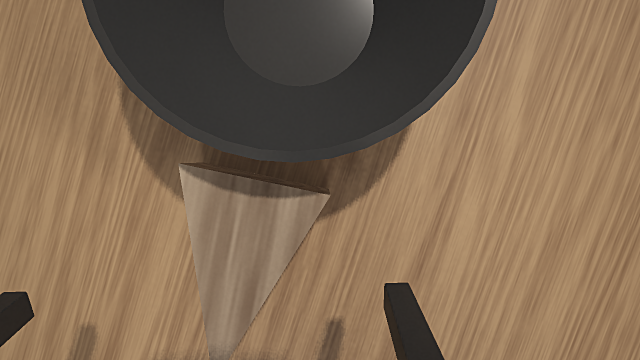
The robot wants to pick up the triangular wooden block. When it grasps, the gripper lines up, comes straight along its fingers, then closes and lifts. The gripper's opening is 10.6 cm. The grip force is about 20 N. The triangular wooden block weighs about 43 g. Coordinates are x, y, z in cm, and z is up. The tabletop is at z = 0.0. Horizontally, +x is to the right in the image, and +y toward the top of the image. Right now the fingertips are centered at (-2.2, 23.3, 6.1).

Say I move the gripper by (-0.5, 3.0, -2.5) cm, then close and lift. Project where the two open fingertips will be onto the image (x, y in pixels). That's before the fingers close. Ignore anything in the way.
(68, 196) and (358, 189)

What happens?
The fingers miss it, and close on air.
